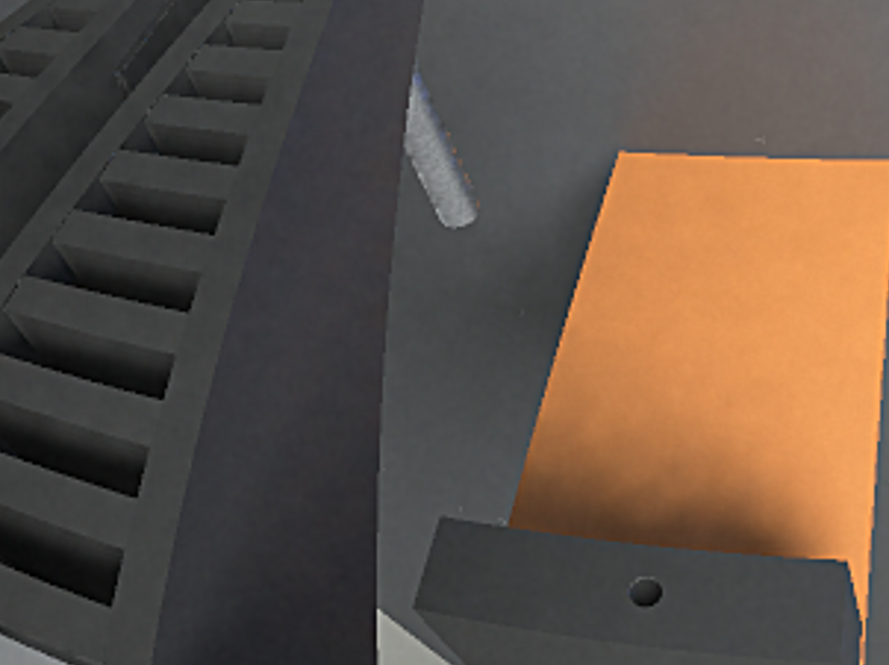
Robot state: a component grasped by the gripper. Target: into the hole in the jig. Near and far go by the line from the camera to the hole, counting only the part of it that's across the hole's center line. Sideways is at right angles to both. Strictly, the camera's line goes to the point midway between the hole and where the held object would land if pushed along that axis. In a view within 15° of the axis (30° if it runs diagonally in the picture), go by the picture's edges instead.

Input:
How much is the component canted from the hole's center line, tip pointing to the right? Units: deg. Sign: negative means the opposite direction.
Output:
3

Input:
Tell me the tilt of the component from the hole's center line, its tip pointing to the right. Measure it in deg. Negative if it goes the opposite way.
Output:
3

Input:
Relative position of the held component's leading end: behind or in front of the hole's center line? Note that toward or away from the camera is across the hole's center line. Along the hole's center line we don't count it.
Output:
behind

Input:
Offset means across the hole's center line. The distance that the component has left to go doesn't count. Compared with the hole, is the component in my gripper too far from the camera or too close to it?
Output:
It's too far from the camera.
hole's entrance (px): (645, 592)
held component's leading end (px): (462, 215)
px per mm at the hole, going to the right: 6.3
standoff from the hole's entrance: 83.2 mm
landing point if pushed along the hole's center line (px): (629, 562)
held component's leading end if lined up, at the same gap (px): (477, 252)
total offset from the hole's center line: 6.0 mm
